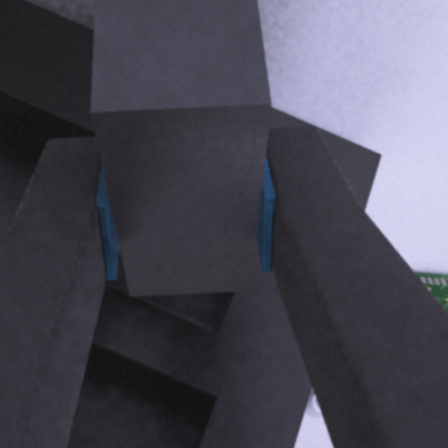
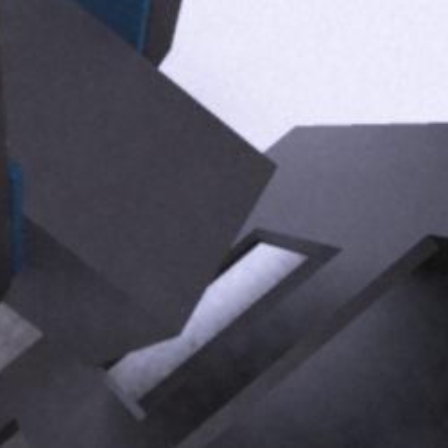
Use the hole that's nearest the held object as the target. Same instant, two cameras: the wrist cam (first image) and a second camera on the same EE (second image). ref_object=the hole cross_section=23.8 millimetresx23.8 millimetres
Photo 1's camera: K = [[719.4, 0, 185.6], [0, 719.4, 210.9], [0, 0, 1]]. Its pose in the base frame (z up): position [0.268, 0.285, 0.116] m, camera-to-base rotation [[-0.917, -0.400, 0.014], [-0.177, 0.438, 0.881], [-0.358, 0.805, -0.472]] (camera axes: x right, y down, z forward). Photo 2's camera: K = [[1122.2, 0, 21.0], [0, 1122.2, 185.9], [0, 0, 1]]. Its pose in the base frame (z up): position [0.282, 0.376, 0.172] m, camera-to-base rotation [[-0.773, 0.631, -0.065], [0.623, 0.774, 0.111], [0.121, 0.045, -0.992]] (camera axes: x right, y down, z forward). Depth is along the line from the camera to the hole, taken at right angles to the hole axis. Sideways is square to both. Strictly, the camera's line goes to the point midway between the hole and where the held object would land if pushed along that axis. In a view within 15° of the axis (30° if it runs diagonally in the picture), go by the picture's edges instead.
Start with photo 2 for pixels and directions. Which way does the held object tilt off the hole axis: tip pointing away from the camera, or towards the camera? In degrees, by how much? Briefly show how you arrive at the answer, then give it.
If it were straight, the held object would be seen about 75° from end-on
It's seen about 75° from end-on
Its rear end leans 75 - 75 = 0°
Final answer: 0°

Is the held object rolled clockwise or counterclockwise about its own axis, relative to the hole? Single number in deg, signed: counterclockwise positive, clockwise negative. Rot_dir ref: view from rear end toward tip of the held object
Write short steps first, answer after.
Across its tip, its midline runs from [130, 353] to [224, 195]
Matched to the hole, that would run from [116, 352] to [241, 190]
So it's rolled about 23° counterclockwise
Final answer: +23

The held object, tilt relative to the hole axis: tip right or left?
Right
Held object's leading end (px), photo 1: [187, 241]
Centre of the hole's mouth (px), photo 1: [180, 249]
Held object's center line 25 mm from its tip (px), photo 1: [184, 163]
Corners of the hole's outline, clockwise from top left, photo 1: [148, 177], [255, 224], [216, 327], [99, 276]
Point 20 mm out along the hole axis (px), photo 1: [200, 203]
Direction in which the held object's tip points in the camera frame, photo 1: [0.03, 0.53, 0.85]
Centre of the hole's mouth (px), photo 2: [204, 313]
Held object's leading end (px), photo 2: [179, 271]
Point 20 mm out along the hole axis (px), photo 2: [89, 168]
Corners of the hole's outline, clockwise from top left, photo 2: [97, 362], [252, 232], [332, 254], [144, 412]
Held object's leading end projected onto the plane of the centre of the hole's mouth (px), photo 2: [209, 310]
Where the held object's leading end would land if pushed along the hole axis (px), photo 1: [182, 252]
